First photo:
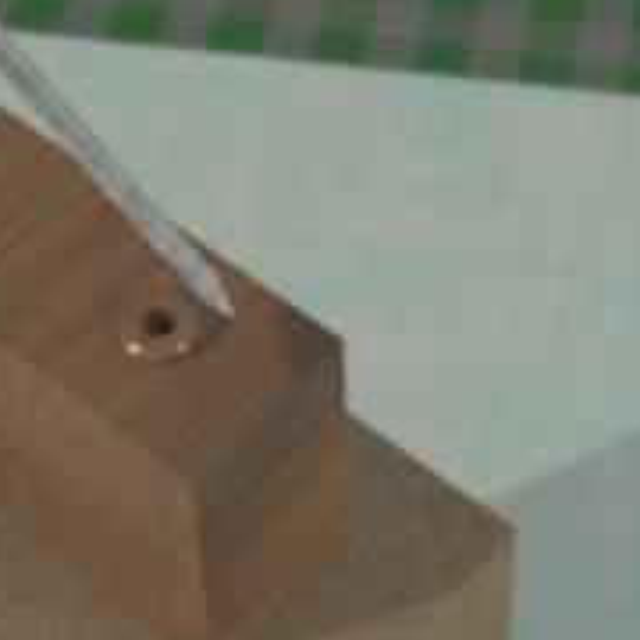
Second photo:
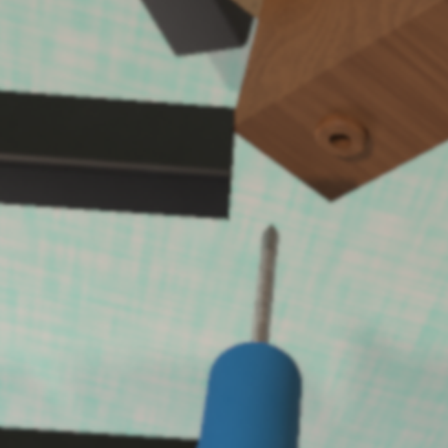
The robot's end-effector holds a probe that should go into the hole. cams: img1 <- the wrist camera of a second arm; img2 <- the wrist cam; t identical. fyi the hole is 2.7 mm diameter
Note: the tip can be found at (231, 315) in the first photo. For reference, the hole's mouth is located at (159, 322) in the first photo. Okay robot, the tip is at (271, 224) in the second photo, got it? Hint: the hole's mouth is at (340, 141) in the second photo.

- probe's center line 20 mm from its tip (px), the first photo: (66, 124)
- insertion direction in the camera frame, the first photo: [0.00, 0.69, 0.73]
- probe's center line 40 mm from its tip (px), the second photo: (253, 398)
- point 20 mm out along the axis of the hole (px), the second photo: (309, 283)
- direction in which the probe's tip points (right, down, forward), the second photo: [0.00, -0.55, 0.84]
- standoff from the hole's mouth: 8.8 mm
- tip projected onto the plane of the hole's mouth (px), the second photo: (286, 165)
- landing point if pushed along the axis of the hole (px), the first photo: (238, 390)
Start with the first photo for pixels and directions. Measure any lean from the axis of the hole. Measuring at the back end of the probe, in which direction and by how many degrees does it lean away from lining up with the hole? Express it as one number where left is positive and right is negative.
+28°
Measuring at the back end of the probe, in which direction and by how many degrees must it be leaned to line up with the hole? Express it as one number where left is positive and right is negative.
-28°
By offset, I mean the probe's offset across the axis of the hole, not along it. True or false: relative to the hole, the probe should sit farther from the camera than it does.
True
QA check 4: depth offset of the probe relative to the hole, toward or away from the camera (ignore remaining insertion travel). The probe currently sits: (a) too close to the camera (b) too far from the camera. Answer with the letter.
a
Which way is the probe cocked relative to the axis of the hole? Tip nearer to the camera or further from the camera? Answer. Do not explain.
nearer
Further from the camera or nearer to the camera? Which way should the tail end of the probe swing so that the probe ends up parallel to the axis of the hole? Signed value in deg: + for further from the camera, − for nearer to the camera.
-12
